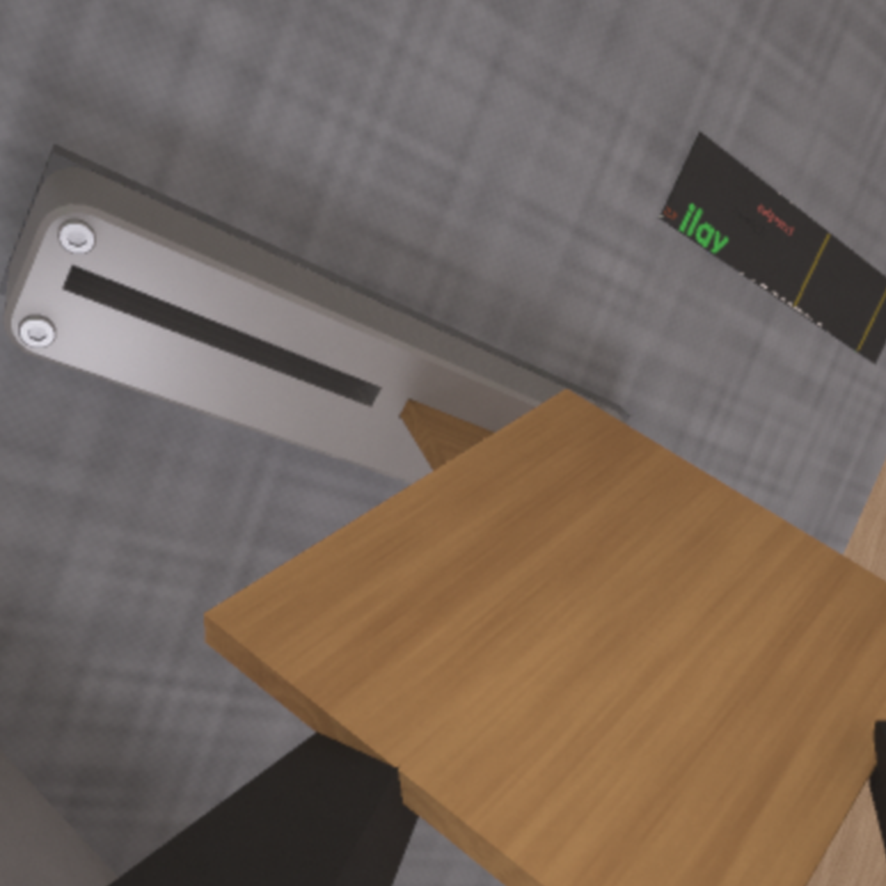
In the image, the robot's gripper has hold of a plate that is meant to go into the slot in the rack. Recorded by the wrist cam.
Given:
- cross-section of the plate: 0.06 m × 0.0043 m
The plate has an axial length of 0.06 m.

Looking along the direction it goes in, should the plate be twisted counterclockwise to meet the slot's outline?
No.
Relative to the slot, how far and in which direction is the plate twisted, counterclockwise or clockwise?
It's twisted 29° counterclockwise.
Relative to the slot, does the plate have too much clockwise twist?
No.
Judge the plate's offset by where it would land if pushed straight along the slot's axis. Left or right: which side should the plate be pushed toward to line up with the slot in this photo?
left
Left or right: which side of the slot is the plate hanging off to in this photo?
right
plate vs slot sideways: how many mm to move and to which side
14 mm, left
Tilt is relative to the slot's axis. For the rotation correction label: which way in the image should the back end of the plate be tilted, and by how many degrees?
Left, 26°
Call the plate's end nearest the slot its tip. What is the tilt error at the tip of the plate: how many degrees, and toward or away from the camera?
23° toward the camera
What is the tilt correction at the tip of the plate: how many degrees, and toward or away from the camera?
23° away from the camera
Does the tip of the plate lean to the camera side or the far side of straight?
It leans to the camera side, by 23°.
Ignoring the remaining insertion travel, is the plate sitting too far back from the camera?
No.
